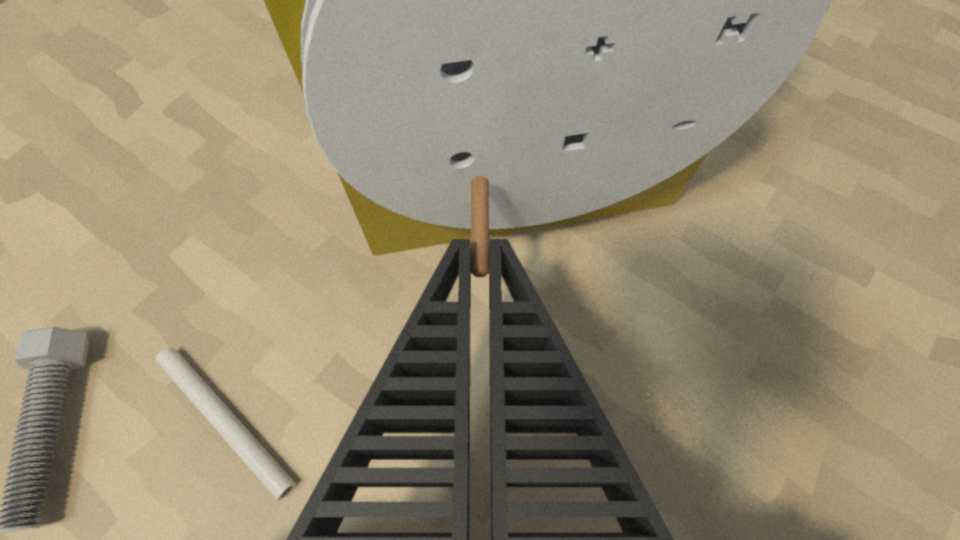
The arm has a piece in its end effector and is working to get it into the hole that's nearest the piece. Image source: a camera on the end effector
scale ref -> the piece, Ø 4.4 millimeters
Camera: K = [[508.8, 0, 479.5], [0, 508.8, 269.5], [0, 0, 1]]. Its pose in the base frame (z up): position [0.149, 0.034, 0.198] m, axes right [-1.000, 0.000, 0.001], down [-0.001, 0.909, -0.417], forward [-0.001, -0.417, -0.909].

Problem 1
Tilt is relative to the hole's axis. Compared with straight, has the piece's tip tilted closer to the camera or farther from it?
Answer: Farther from the camera.
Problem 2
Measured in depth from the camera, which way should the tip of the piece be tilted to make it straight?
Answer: Toward the camera
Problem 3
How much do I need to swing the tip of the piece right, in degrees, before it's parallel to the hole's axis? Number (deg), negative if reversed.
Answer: -11
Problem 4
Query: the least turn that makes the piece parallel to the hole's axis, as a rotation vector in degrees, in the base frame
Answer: [-1, 0, 11]
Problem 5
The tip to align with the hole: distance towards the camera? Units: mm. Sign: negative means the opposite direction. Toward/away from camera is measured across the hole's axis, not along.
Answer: 5.0
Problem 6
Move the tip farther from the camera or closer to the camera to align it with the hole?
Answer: closer
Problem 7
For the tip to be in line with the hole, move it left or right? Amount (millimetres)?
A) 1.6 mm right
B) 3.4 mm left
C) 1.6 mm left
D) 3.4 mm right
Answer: B
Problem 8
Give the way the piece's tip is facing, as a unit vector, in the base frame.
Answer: [0.00, -1.00, -0.01]
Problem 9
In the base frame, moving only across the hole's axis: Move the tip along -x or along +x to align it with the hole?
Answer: +x
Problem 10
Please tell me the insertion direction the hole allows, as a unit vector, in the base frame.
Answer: [0.19, -0.98, 0.00]
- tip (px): (479, 179)
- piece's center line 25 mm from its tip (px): (479, 268)
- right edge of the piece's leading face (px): (485, 178)
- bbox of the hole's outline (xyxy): [450, 152, 473, 167]
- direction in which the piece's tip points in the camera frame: [0.00, -0.90, 0.43]
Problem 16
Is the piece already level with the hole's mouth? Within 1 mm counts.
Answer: no
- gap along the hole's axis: 3.2 mm
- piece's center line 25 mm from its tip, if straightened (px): (500, 267)
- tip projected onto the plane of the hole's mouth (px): (477, 168)
